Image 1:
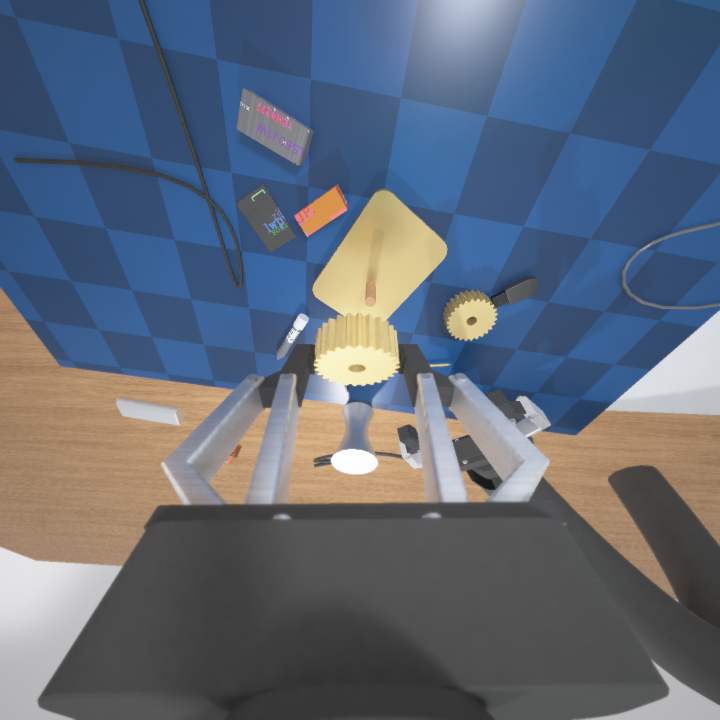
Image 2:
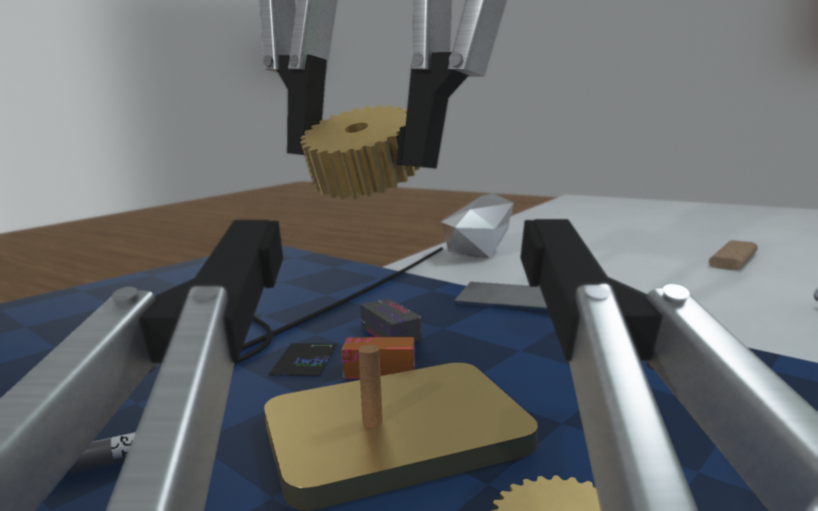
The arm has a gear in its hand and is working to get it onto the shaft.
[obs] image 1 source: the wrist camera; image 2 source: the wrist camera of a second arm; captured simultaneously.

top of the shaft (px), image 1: (370, 301)
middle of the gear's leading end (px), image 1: (356, 338)
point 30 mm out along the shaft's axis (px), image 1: (369, 321)
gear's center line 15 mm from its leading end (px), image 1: (356, 361)
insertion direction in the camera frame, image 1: [0.04, -0.64, 0.77]
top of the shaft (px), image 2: (368, 348)
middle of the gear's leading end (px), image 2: (367, 171)
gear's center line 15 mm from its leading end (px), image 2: (358, 137)
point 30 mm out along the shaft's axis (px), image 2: (365, 279)
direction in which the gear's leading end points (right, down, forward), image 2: [0.19, 0.82, 0.55]
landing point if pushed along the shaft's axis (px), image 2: (375, 334)
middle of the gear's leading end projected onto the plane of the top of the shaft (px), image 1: (361, 285)

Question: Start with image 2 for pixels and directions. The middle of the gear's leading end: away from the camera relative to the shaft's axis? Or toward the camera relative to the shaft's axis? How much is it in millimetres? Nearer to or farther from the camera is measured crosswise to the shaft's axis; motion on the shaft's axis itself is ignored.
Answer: away, 15.2 mm

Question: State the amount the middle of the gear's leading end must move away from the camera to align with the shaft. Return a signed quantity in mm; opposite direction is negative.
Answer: -15.2

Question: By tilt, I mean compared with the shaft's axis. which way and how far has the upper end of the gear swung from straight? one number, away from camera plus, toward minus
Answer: -19°

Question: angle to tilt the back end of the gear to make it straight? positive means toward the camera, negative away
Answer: -19°

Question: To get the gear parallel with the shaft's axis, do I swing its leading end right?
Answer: no

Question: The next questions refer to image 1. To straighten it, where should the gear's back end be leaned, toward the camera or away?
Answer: It should be leaned toward the camera.
